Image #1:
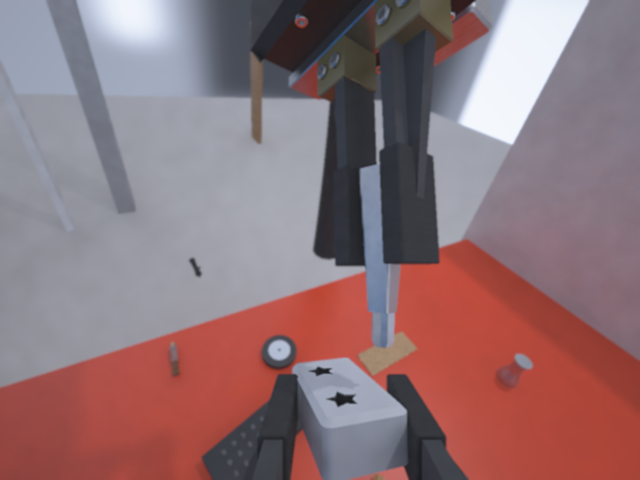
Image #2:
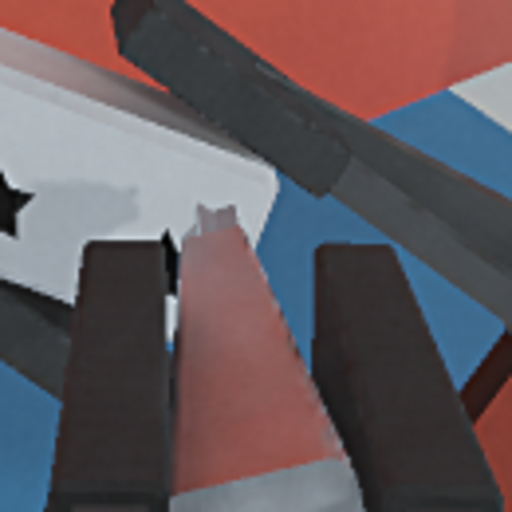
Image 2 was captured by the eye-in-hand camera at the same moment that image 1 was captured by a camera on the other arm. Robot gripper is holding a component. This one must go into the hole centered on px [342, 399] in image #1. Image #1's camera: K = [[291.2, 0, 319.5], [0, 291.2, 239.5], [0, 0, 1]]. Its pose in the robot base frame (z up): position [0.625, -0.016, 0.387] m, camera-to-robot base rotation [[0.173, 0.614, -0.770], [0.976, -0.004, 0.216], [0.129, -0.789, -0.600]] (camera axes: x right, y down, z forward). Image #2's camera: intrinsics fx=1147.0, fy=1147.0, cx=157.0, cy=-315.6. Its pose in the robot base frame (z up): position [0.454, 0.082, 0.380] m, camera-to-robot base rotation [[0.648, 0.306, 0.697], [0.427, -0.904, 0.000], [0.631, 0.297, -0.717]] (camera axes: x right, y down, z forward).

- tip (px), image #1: (381, 346)
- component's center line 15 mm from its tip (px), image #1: (382, 300)
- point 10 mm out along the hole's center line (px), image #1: (342, 366)
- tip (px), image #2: (211, 224)
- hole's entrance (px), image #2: (163, 269)
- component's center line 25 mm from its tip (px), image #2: (229, 325)
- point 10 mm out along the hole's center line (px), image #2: (167, 310)
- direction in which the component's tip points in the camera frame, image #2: [-0.02, 0.07, 1.00]
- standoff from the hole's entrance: 0.0149 m
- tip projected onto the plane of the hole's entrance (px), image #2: (202, 171)
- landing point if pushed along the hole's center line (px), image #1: (383, 392)
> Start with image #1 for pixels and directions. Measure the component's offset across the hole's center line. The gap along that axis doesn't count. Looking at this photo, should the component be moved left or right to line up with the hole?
It should be moved left.
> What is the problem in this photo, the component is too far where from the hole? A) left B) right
B
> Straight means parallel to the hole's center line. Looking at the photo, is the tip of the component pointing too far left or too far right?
It's pointing too far left.
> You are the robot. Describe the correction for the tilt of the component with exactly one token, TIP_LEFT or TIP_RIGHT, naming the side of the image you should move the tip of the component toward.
TIP_RIGHT
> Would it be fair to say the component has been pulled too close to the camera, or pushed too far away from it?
pushed
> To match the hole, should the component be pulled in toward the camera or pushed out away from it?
Pulled in
